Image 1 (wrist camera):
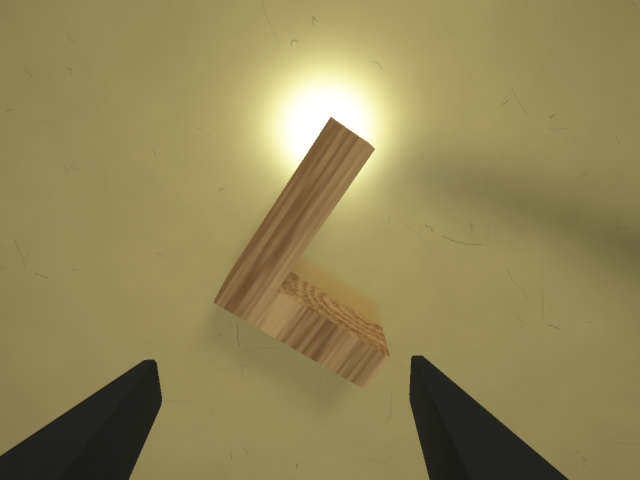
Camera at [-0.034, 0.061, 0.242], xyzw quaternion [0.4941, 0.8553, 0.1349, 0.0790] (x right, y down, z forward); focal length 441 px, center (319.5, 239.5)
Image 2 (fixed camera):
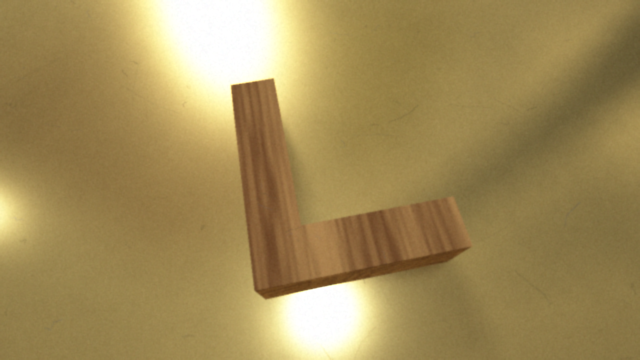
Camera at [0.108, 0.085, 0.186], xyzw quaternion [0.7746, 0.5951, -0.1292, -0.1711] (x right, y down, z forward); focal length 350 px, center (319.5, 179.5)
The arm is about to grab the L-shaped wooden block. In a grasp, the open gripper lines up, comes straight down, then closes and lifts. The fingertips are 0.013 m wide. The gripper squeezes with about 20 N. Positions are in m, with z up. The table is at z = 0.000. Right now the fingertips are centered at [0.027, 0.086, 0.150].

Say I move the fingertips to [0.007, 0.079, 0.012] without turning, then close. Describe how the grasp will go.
It's held firmly, and lifts cleanly.

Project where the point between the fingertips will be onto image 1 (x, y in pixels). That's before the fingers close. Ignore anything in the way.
[311, 185]

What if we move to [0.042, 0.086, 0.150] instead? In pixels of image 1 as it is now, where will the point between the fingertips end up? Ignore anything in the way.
[255, 423]

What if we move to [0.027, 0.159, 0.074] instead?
[446, 344]

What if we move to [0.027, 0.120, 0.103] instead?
[377, 337]
